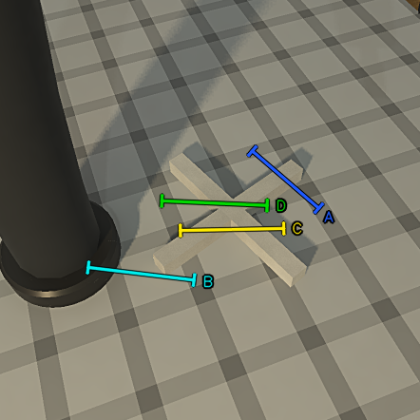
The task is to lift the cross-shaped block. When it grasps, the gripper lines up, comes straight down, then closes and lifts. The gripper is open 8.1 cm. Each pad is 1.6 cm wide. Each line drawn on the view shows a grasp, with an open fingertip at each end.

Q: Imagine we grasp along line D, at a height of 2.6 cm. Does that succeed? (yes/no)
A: no
